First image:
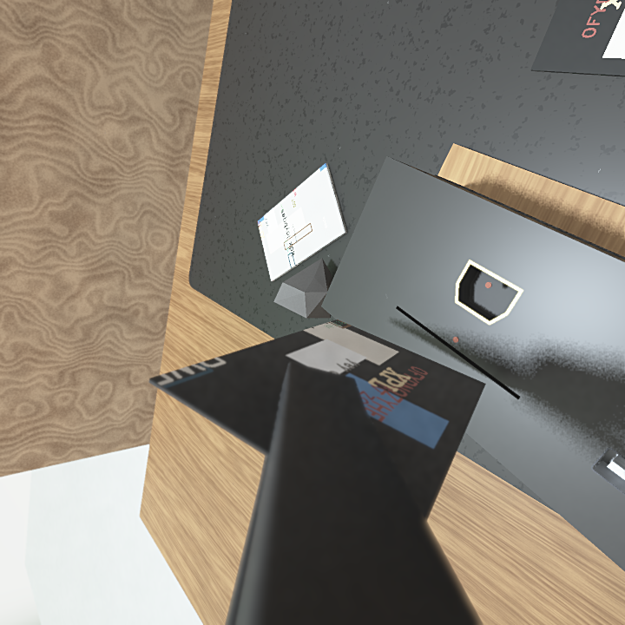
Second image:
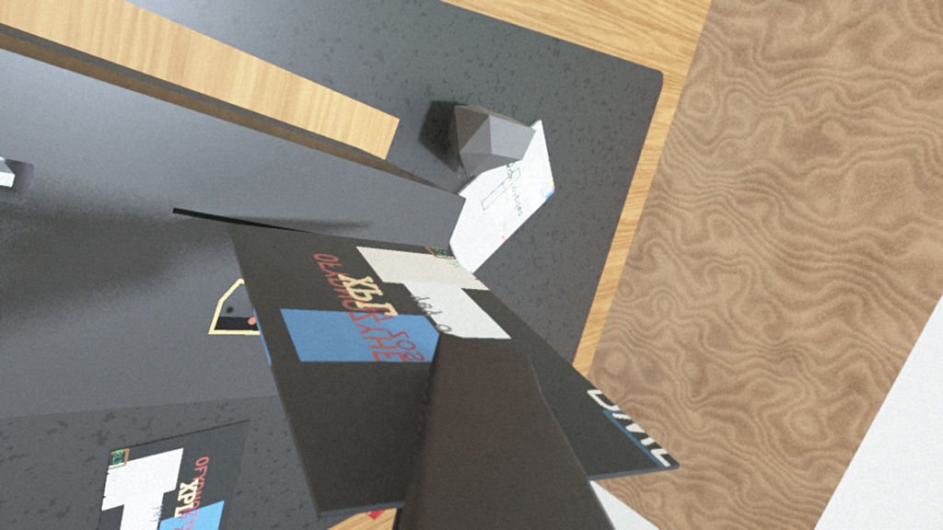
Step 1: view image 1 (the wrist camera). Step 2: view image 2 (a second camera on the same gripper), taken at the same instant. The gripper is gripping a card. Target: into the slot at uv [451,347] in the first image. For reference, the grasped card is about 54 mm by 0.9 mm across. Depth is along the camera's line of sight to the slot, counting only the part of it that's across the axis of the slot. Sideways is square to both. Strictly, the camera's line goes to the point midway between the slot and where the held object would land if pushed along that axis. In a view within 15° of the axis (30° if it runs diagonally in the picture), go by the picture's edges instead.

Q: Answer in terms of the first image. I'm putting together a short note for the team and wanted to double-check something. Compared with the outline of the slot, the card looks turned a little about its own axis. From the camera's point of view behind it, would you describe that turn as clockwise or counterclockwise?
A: Counterclockwise

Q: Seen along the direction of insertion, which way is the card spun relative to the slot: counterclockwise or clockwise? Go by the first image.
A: It's spun counterclockwise.

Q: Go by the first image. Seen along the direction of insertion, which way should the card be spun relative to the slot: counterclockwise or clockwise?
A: It should be spun clockwise.

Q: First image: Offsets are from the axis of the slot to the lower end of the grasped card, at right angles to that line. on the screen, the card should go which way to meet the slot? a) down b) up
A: a

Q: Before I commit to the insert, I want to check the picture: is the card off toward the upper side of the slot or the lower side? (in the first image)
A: It's off toward the upper side in the picture.

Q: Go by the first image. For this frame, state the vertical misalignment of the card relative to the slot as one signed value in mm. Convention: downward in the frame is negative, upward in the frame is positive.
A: +1.0 mm

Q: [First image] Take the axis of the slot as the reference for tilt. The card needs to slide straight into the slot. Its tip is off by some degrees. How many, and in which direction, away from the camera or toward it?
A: 17 degrees, away from the camera.

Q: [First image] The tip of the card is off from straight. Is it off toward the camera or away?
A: away

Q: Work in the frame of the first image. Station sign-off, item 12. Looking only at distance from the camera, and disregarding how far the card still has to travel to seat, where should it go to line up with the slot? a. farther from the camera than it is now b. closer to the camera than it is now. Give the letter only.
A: b

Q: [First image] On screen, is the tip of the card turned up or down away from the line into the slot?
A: up
